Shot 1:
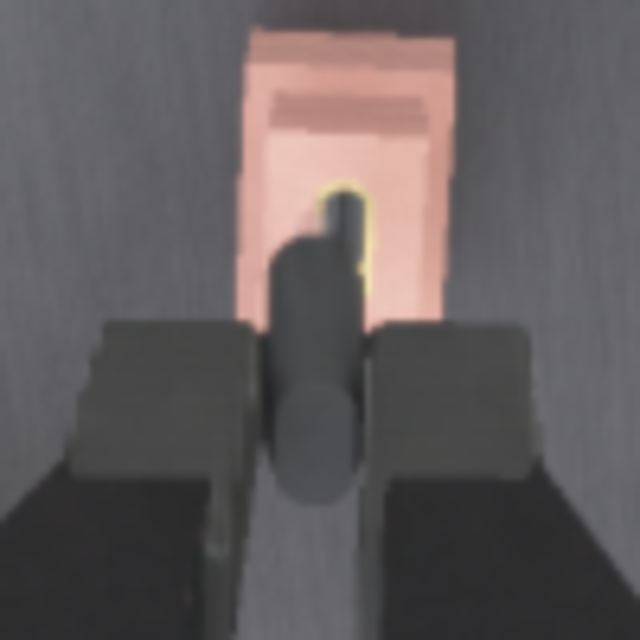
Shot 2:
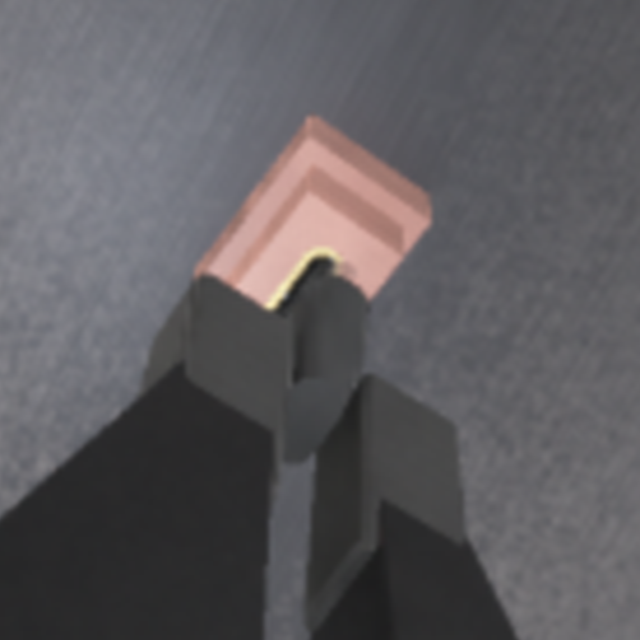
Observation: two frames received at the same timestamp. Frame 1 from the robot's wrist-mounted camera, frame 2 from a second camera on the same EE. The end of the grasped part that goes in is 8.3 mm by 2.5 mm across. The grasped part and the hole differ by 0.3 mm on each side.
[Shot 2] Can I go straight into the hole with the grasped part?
No. Roll the grasped part 2° clockwise, as seen from its rear end. Move the grasped part 2.1 mm to the left. Then guide it straight in.
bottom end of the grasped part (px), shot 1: (314, 263)
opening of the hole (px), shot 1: (341, 248)
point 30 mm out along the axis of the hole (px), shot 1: (330, 464)
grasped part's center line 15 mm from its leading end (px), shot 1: (314, 362)
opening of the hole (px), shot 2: (304, 291)
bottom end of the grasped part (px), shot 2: (326, 296)
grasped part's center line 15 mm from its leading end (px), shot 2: (313, 364)
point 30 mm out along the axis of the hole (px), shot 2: (283, 448)
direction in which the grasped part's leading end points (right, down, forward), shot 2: [0.02, -0.20, 0.98]
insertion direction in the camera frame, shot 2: [-0.01, -0.22, 0.98]
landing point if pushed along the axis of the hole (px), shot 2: (326, 295)
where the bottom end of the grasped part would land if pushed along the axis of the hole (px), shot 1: (314, 260)
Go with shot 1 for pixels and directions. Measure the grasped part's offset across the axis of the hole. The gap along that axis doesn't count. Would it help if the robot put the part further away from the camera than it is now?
No
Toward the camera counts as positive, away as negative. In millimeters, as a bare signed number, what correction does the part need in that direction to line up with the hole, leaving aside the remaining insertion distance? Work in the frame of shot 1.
1.0
